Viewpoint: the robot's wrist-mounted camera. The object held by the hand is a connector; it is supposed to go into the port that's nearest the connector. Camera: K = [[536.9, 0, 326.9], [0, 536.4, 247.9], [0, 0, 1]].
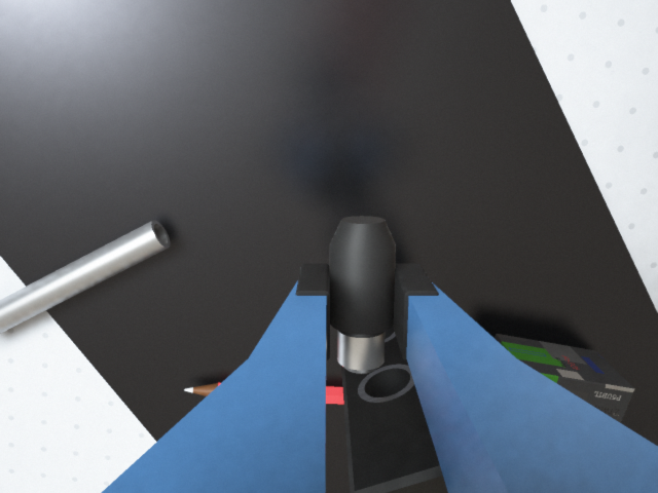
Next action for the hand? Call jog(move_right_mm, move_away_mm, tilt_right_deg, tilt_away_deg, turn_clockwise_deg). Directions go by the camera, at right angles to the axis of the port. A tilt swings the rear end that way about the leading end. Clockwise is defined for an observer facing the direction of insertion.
jog(5.7, 0.0, -20, -2, 0)
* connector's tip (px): (360, 366)
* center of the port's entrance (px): (387, 382)
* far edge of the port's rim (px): (382, 371)
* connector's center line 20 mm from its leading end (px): (361, 302)
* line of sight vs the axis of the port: 58°
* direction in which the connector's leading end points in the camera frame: [0.00, 0.97, 0.24]
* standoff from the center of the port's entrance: 8 mm
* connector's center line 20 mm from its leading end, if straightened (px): (338, 307)
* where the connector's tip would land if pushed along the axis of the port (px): (369, 389)
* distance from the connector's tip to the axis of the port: 6 mm
